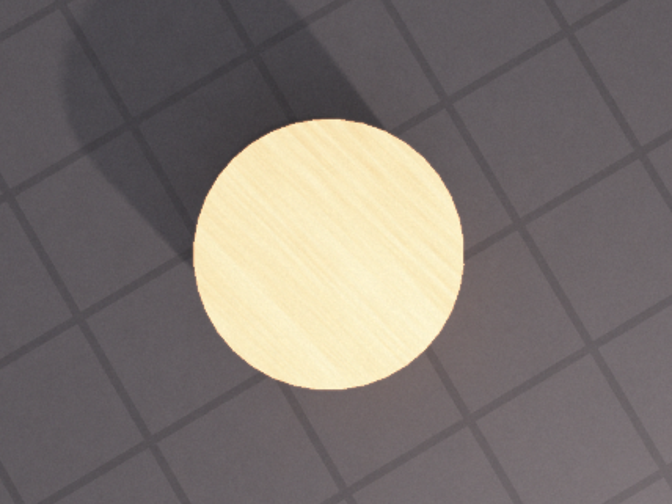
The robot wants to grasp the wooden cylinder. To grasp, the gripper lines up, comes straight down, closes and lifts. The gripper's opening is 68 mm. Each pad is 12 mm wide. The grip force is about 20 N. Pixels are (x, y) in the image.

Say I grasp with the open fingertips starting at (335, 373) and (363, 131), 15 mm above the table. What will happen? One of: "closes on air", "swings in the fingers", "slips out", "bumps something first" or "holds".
bumps something first
